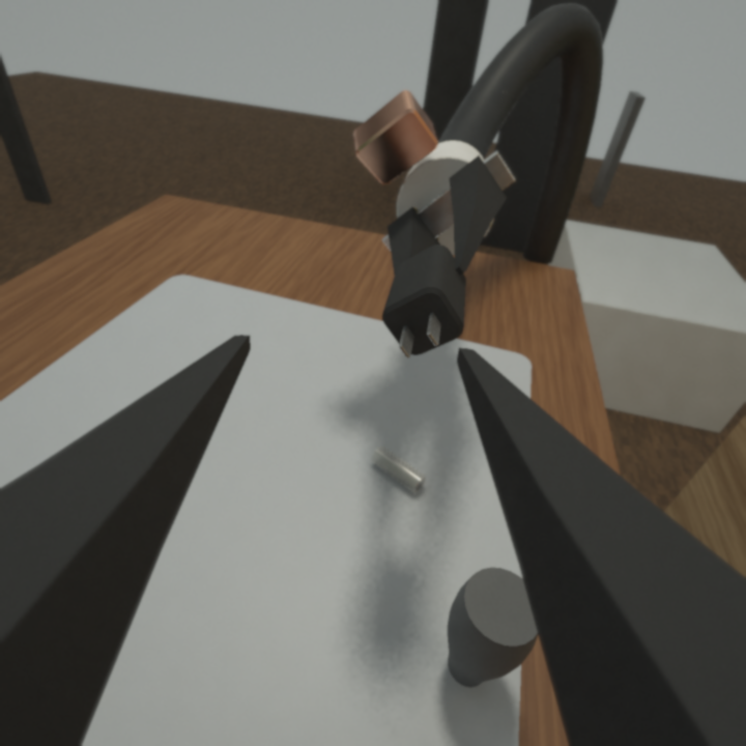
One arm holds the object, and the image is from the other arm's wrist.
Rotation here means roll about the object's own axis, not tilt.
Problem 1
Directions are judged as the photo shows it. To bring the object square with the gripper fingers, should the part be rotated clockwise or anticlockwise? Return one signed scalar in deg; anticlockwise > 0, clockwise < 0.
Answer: 6
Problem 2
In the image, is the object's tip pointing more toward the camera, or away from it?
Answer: Toward
